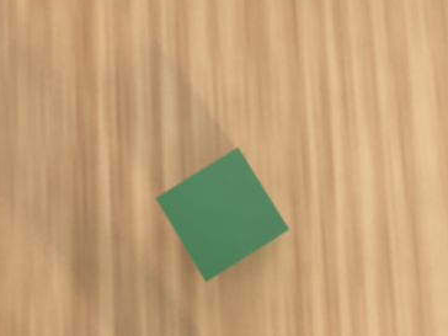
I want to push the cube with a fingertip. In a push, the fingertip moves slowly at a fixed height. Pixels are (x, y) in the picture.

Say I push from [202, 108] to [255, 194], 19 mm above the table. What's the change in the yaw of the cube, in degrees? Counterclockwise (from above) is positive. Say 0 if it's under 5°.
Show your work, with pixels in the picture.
In the picture, it goes mostly down.
The center of mass is at [225, 213].
The push's line passes right of the center of mass.
Pushing down, right of the center of mass, turns it clockwise.
Answer: -47
